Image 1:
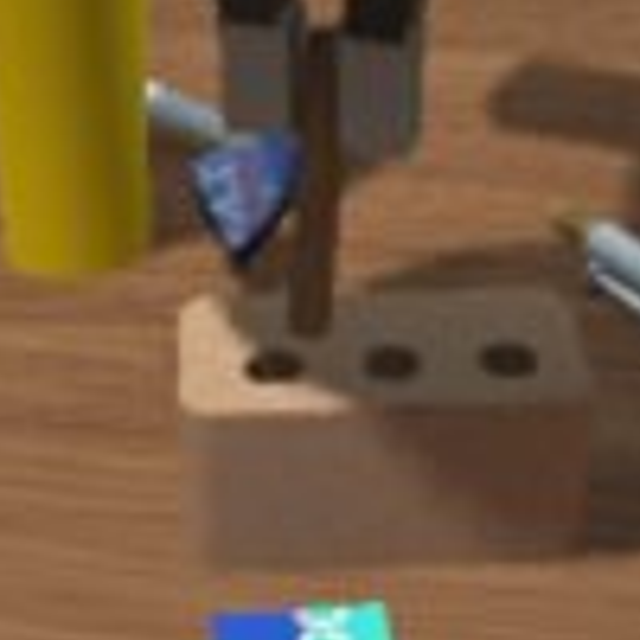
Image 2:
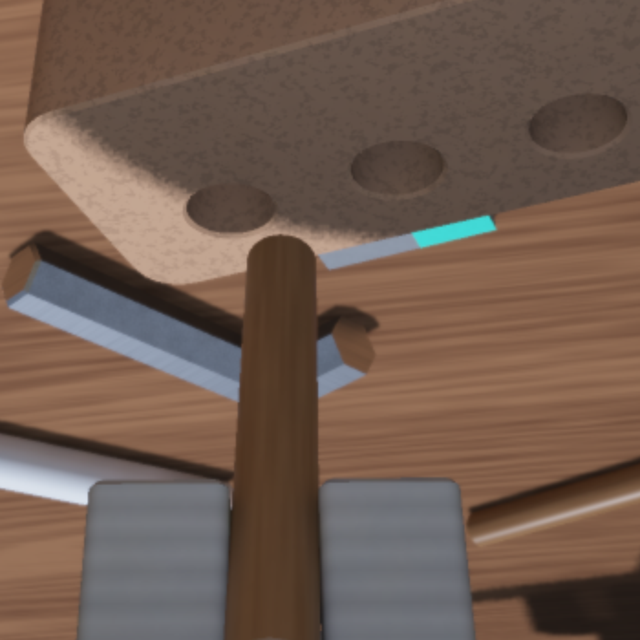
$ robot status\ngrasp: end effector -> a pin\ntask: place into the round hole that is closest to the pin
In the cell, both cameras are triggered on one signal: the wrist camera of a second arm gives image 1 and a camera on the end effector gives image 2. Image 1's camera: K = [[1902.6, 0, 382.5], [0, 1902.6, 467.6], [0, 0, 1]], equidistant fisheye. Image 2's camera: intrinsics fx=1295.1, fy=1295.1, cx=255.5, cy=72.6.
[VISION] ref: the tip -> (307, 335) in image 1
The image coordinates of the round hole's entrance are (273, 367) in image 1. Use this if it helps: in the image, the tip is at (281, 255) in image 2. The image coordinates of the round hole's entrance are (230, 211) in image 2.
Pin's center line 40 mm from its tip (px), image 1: (329, 46)
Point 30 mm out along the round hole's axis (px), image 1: (269, 177)
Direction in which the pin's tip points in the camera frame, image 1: [-0.08, 0.94, 0.32]
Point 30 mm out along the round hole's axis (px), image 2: (226, 523)
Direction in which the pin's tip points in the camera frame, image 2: [0.03, -0.51, 0.86]
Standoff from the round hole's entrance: 6 mm
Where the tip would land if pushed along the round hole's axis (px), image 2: (280, 204)
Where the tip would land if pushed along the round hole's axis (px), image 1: (307, 369)
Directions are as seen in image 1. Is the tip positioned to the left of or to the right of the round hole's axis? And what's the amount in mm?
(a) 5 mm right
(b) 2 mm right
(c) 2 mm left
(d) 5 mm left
a
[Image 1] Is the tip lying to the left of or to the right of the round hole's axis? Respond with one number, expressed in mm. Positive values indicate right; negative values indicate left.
5
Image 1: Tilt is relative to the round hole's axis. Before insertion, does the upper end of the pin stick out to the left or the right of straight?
right
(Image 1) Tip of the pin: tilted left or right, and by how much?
Left by 5°
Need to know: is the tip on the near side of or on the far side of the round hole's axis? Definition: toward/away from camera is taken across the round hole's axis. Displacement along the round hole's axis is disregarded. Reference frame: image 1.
Near side
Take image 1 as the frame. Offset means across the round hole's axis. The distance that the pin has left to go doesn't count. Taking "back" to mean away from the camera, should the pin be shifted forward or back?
back
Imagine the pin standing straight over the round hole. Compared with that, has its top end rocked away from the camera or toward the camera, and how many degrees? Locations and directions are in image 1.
Away from the camera, 18 degrees.
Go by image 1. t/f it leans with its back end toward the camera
false
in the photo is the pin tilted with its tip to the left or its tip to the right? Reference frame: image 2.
right
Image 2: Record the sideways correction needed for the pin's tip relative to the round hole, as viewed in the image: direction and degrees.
Left, 2°
